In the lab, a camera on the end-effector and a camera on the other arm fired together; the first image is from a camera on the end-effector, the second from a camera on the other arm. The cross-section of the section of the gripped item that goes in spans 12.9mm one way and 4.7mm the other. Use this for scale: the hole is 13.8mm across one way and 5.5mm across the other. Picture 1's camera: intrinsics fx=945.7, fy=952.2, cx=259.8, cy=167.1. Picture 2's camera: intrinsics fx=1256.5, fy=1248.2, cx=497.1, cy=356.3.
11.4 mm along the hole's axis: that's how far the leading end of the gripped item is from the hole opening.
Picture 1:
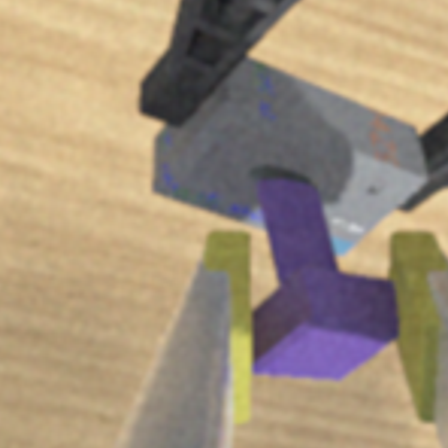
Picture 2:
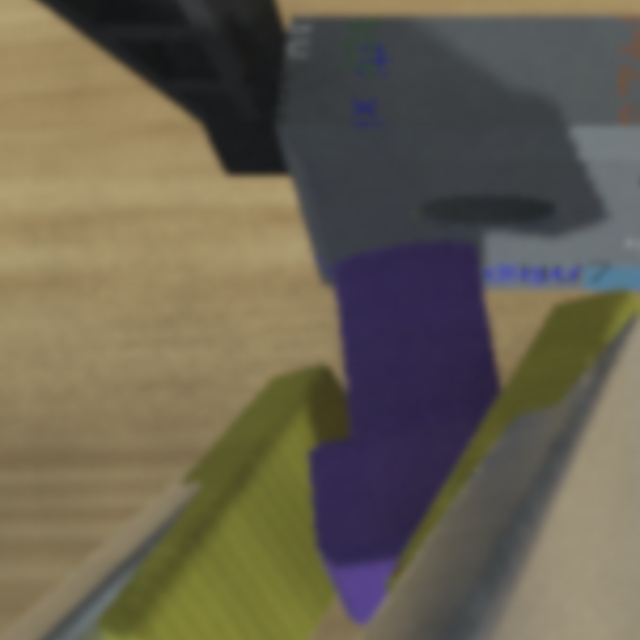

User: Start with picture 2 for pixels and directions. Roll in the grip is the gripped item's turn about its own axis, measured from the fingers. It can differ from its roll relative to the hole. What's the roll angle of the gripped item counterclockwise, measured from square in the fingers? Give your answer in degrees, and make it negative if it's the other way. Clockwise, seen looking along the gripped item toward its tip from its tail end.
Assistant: -32
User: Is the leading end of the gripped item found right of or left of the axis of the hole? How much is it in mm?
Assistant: 8 mm left
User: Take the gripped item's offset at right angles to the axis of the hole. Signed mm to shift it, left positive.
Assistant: -8 mm
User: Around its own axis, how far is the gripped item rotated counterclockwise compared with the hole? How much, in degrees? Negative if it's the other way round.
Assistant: 0
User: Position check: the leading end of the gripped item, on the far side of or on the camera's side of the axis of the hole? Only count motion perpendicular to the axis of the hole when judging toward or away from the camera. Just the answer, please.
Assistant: Camera's side
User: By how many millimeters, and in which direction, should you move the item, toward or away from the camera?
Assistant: 9 mm away from the camera
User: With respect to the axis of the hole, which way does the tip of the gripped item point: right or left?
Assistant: Left
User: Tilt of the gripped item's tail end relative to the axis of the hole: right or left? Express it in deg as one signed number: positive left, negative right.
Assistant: -10
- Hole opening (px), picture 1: [286, 182]
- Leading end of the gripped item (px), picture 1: [288, 189]
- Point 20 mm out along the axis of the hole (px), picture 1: [294, 272]
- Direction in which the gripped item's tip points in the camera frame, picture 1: [-0.19, -0.81, 0.56]
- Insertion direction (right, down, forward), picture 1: [-0.05, -0.76, 0.65]
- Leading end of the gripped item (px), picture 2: [404, 258]
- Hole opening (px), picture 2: [487, 214]
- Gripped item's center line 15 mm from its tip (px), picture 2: [426, 408]
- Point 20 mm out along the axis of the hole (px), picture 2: [482, 393]
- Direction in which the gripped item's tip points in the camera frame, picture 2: [-0.15, -0.88, 0.46]
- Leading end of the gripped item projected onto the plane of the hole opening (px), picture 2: [411, 155]
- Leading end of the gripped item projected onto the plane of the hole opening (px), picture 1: [283, 139]
